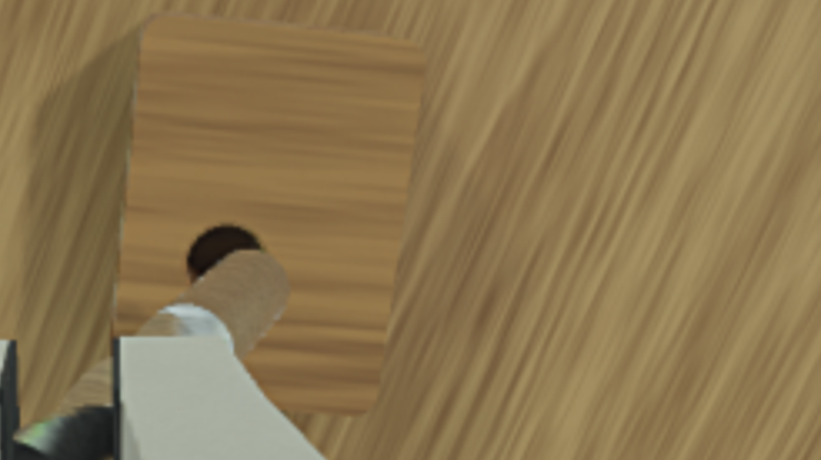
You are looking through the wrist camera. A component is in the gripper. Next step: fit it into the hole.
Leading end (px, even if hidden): (251, 287)
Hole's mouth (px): (226, 265)
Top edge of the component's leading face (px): (252, 256)
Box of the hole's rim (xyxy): [186, 225, 265, 303]
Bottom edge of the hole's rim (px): (225, 303)
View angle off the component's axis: 13 degrees
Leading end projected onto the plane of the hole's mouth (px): (237, 257)
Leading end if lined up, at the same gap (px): (238, 295)
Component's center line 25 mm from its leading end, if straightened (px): (265, 321)

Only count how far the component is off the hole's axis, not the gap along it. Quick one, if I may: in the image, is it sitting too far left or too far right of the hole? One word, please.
right

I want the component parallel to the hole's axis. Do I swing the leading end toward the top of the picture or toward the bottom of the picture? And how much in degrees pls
1 degree up

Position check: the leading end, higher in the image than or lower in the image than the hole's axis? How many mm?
1.2 mm higher
